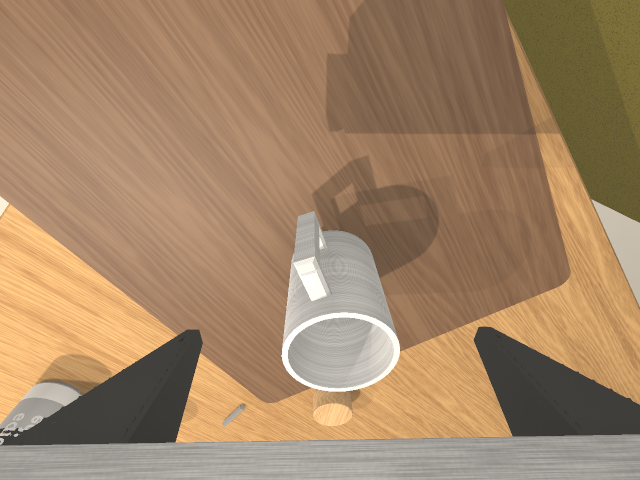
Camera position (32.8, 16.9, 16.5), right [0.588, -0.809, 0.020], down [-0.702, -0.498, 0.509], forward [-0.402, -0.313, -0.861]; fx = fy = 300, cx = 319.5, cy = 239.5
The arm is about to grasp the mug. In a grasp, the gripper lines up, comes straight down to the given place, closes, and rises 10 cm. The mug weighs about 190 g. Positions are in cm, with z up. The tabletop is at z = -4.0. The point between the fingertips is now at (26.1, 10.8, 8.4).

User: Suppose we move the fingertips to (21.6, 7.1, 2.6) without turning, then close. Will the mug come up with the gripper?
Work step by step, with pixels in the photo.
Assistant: Open fingertips: (254, 328) and (416, 326)
Their height above the table: 6.6 cm
Way in: clear.
The fingers overlap it by 2.3 cm from their tips.
Width at the pads: 6.7 cm
Once gripped, the pads press on it head-on.
Weight: about 190 g
Center of mass: (332, 291), 0.9 cm horizontally from the middle of where it's gripped
The pads can hold that.
Answer: Yes

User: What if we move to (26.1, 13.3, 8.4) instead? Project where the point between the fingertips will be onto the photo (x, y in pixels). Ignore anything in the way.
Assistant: (285, 307)

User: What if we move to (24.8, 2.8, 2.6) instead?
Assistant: (417, 325)

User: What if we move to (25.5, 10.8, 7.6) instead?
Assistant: (329, 328)

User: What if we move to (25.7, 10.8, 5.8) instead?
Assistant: (331, 295)

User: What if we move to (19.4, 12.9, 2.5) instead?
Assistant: (241, 308)

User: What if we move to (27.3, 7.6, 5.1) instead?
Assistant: (402, 294)

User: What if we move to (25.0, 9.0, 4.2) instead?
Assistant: (348, 299)
